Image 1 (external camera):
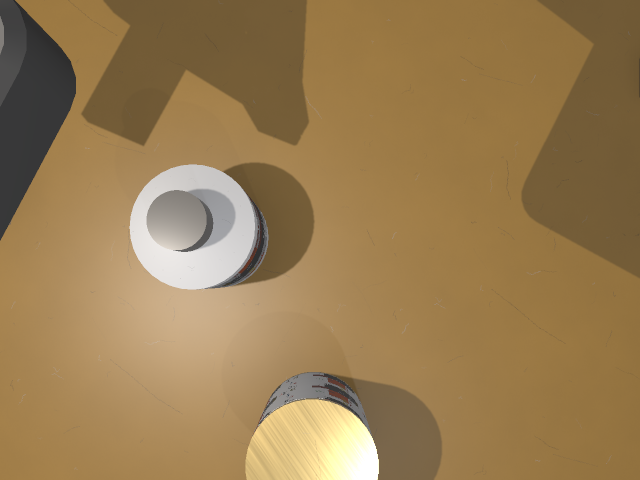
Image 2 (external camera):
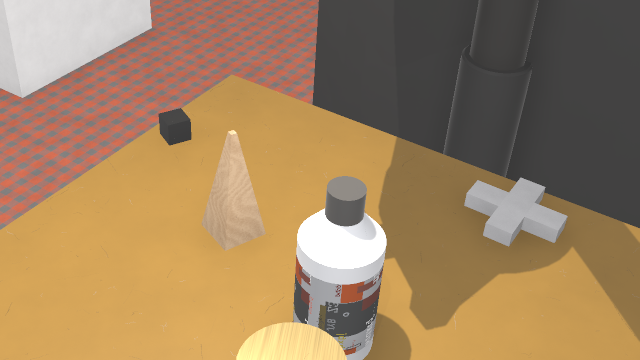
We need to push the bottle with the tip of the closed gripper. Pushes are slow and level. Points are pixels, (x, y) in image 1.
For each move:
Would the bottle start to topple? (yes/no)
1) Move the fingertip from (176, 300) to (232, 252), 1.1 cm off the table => no
